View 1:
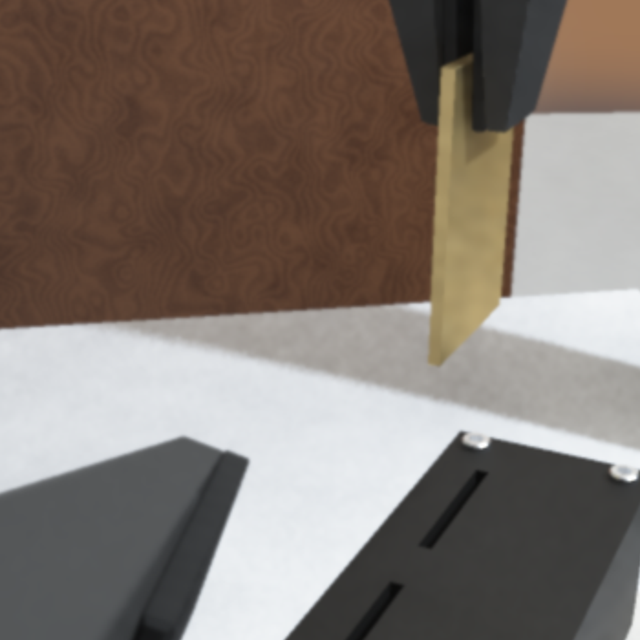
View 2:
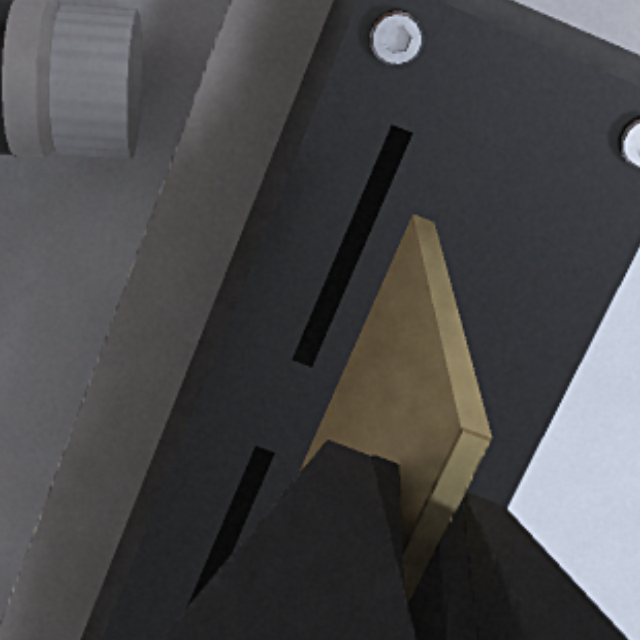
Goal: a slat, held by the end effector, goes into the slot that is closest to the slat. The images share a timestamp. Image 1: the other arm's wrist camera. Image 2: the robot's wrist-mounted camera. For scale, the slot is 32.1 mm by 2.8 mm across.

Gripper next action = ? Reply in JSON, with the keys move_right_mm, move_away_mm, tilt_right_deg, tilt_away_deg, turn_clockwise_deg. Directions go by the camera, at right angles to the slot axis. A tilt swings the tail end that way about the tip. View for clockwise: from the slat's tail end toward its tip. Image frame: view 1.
{"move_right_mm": 0.0, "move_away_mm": -0.1, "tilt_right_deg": 0, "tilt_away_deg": 0, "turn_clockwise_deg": 0}
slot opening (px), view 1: (455, 507)
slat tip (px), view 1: (466, 333)
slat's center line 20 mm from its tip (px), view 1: (472, 224)
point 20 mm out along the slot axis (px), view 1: (461, 413)
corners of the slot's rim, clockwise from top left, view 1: (476, 469), (489, 472), (431, 549), (417, 545)
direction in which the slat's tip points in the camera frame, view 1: [-0.06, 0.87, 0.49]
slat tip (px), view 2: (359, 360)
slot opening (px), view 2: (350, 250)
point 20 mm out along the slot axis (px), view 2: (355, 307)
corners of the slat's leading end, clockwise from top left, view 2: (412, 213), (434, 221), (311, 496), (291, 489)
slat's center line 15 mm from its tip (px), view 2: (365, 424)
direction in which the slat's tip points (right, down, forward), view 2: [-0.04, -0.40, 0.92]
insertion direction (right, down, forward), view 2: [-0.04, -0.40, 0.92]
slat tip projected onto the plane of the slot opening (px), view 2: (350, 249)
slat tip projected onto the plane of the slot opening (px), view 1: (455, 506)
